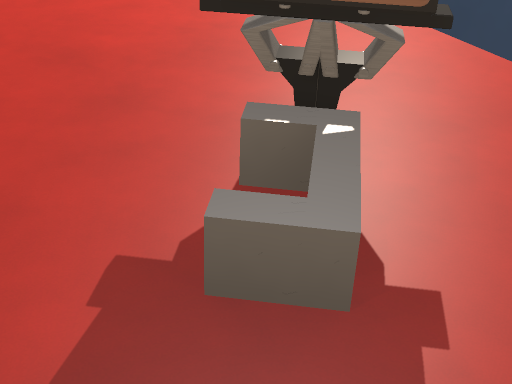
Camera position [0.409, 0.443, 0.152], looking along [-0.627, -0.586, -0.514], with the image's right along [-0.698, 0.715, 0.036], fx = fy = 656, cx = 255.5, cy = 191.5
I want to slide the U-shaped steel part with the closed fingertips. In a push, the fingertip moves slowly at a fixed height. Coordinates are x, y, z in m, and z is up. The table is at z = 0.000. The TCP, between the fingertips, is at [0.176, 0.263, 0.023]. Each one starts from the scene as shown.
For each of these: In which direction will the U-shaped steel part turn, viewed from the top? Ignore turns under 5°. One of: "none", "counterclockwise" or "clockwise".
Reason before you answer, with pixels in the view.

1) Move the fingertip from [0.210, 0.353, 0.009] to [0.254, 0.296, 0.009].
Center of mass: [306, 194]
Path: [438, 243] to [250, 225]
Looking along the push, its line passes 0.014 m left of the center of mass.
Pushing on the left turns it clockwise.
Answer: clockwise

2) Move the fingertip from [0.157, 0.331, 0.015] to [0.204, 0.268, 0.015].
Center of mass: [306, 194]
Path: [458, 164] to [283, 147]
Looking along the push, its line passes 0.043 m right of the center of mass.
Pushing on the right turns it counterclockwise.
Answer: counterclockwise
